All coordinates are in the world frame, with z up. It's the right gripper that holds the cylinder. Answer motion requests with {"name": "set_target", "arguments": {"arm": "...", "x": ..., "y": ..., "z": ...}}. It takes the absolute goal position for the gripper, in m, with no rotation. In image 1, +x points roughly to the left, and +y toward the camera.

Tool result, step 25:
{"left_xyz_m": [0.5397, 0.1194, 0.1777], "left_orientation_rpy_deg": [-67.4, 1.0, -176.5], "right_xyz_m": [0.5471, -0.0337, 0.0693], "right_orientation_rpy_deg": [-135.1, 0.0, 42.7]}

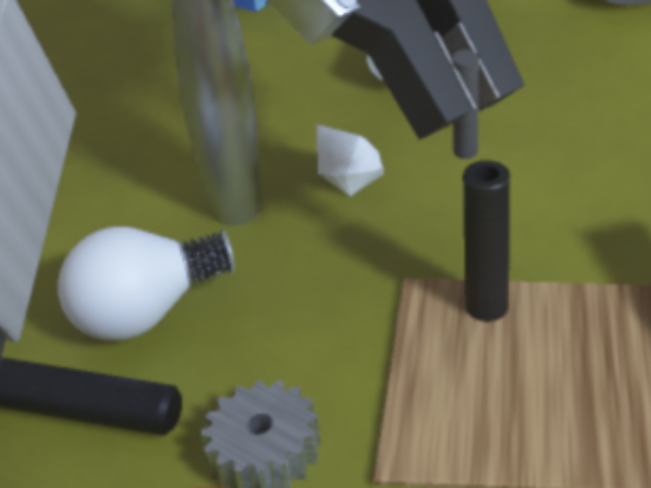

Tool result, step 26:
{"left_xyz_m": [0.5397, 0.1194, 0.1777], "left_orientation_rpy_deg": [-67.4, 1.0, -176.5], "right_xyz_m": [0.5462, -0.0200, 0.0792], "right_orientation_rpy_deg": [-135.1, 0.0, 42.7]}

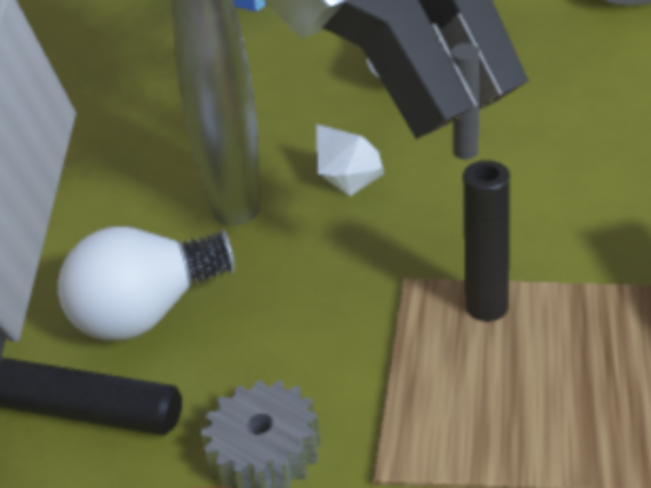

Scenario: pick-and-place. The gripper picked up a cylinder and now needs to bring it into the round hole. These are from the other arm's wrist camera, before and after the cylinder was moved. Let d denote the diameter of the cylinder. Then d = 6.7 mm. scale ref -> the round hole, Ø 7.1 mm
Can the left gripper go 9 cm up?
{"name": "set_target", "arguments": {"arm": "left", "x": 0.5397, "y": 0.1194, "z": 0.2677}}

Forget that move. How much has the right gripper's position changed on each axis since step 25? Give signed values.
[-0.0009, 0.0137, 0.0099]
